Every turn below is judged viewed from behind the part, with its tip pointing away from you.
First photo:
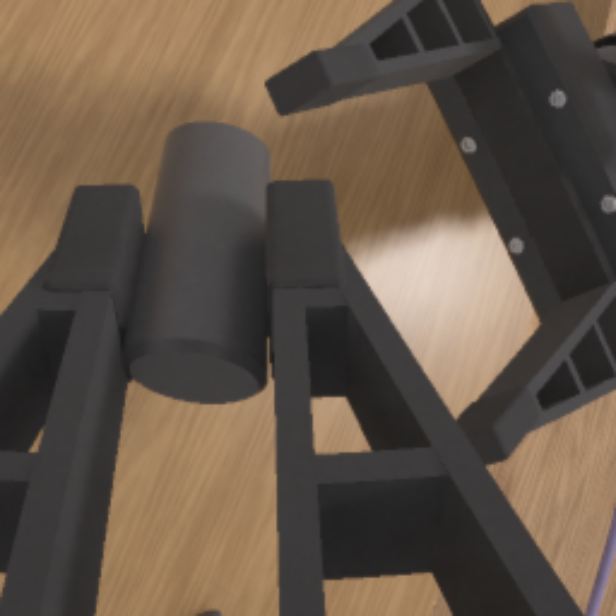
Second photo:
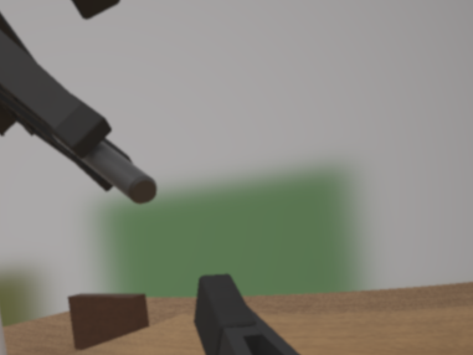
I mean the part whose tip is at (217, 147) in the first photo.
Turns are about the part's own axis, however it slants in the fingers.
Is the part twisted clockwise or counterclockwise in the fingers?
Clockwise
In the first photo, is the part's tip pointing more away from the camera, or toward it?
Away
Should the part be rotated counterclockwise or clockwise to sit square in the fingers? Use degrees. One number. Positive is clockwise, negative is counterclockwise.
-14
